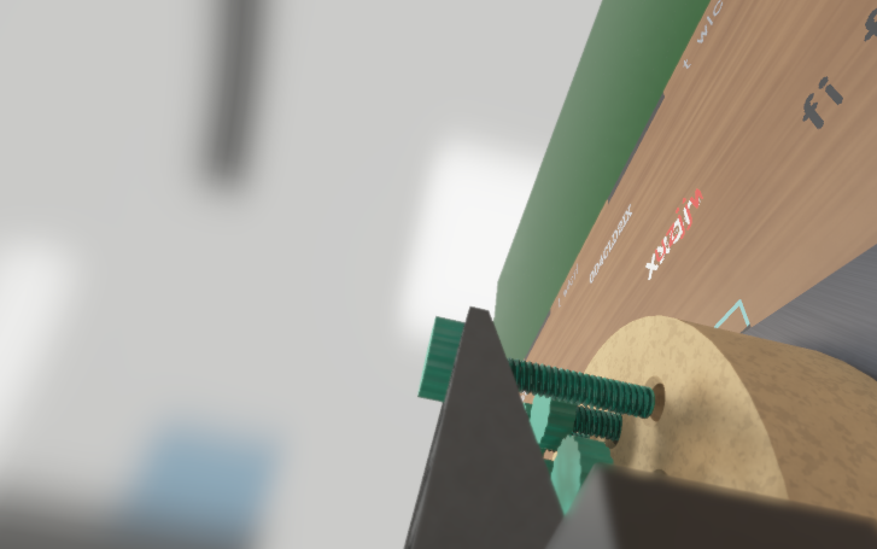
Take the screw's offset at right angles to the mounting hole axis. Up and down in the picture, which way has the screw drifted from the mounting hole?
Down
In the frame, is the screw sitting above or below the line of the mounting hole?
Below
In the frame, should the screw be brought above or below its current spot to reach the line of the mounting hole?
Above
